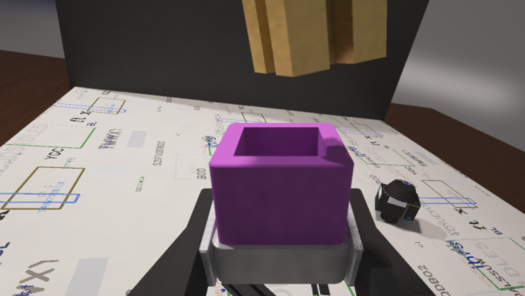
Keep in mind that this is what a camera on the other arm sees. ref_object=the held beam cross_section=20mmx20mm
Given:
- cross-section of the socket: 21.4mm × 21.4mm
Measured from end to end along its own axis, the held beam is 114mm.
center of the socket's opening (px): (281, 139)
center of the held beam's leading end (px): (314, 65)
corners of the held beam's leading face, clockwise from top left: (254, 72), (329, 56), (386, 56), (292, 77)
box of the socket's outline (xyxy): [233, 127, 329, 156]
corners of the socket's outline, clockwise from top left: (243, 127), (318, 127), (329, 156), (233, 156)
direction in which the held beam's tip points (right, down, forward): [0.15, 0.88, 0.45]
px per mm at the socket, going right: 3.9
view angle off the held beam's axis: 84.2°
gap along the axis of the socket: 1.8 cm
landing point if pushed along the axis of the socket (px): (310, 146)
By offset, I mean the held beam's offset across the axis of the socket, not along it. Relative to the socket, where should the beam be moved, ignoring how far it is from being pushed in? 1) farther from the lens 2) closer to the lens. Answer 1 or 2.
1
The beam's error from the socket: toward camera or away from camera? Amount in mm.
Toward camera, 5 mm.
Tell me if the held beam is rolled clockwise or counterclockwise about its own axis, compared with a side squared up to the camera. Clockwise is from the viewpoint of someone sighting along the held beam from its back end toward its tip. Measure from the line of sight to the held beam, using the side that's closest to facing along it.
counterclockwise
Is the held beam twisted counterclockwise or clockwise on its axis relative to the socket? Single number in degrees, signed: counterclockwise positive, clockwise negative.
23.9
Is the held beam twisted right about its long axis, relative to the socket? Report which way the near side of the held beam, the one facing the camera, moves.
yes
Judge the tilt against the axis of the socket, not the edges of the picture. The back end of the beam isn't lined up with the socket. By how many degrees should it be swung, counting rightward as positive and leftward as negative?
+8.5°
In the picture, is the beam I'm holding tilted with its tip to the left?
No
